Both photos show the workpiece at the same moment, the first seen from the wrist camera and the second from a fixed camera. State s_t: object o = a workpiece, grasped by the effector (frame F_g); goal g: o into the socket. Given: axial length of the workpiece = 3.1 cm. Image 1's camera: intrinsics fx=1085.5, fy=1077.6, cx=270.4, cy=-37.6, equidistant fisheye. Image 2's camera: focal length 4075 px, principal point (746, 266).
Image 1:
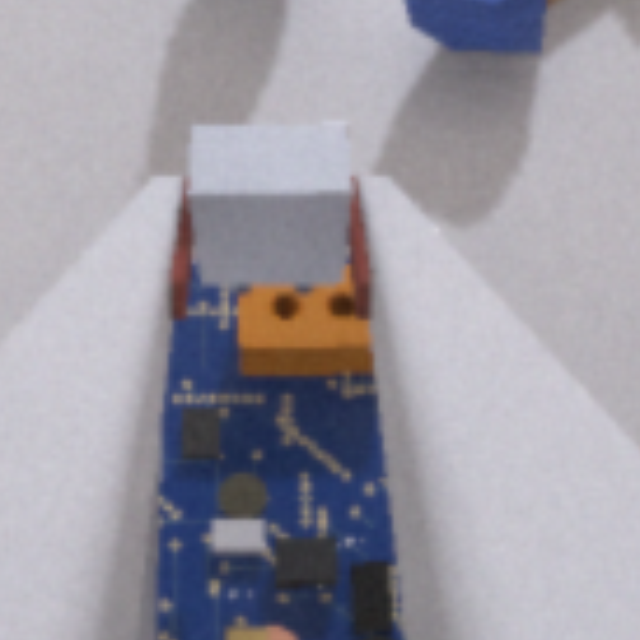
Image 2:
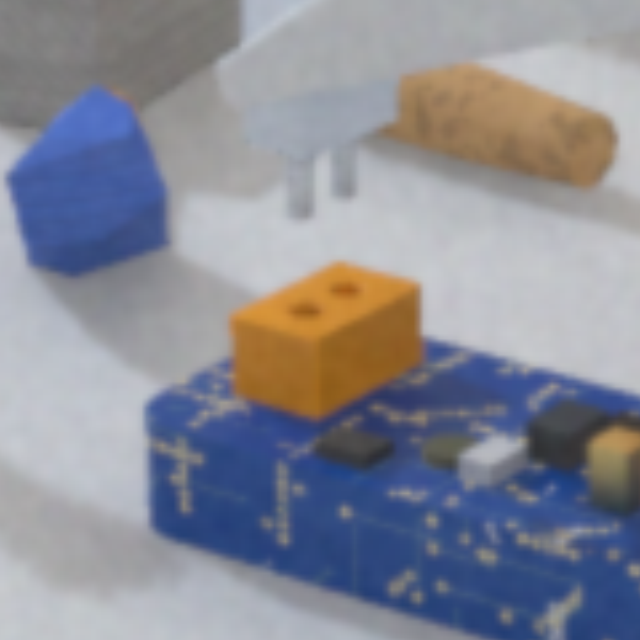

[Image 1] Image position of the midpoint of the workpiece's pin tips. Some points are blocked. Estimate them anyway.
(272, 284)
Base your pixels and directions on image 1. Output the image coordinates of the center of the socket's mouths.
(313, 305)
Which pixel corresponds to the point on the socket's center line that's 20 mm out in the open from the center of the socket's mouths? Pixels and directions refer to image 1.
(318, 236)
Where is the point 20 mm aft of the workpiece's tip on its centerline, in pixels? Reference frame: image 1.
(270, 209)
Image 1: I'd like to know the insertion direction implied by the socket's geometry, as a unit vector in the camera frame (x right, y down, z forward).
[0.00, 0.71, 0.70]
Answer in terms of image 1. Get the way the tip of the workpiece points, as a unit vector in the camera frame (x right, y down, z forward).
[0.01, 0.68, 0.73]
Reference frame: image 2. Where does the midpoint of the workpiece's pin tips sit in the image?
(321, 205)
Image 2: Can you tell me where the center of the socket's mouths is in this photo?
(326, 299)
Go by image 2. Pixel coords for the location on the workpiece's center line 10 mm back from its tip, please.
(321, 125)
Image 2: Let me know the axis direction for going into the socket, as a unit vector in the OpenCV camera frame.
[-0.02, 0.93, 0.37]
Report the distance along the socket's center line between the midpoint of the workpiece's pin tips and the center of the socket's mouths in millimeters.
14.8 mm
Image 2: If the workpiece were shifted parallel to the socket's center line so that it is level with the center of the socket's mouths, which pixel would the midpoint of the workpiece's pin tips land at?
(324, 323)
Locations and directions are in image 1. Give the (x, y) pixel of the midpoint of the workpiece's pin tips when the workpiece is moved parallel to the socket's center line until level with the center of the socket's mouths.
(272, 333)
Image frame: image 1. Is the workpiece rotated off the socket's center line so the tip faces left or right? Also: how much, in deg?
Right, 0.3°
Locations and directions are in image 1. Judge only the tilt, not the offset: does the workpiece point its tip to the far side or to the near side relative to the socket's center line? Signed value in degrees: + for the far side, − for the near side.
2.4
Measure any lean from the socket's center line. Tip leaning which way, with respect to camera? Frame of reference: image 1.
Away from the camera.
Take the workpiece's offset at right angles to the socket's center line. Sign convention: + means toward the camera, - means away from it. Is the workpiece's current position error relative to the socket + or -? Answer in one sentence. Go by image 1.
The error is +.
